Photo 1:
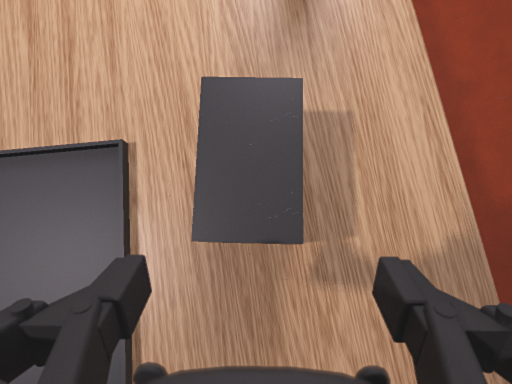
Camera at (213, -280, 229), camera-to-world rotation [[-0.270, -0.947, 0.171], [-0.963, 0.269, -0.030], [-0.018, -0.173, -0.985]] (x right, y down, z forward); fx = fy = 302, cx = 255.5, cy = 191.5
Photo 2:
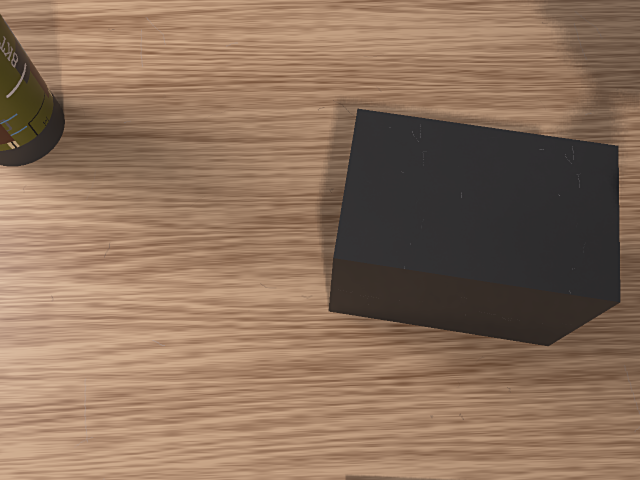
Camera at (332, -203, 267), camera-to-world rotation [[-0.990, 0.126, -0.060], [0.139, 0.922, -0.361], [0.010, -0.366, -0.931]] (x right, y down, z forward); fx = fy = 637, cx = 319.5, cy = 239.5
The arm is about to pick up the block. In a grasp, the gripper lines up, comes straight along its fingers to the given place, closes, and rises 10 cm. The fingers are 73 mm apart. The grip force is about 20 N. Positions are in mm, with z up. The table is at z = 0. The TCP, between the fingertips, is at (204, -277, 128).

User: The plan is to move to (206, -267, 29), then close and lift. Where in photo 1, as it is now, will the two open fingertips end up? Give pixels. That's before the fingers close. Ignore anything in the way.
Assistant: (189, 261) and (302, 262)

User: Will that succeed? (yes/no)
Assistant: no

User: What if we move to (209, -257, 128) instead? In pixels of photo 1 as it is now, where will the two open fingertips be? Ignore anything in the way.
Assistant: (86, 277) and (310, 279)

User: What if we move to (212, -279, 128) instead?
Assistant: (147, 248) and (369, 250)

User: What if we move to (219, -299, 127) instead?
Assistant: (204, 212) and (421, 213)

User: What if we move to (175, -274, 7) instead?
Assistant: (216, 300) and (321, 301)

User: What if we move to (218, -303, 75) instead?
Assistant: (230, 223) and (374, 224)

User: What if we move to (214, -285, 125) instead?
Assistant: (167, 238) and (382, 239)

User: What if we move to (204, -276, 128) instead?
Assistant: (146, 274) and (371, 276)
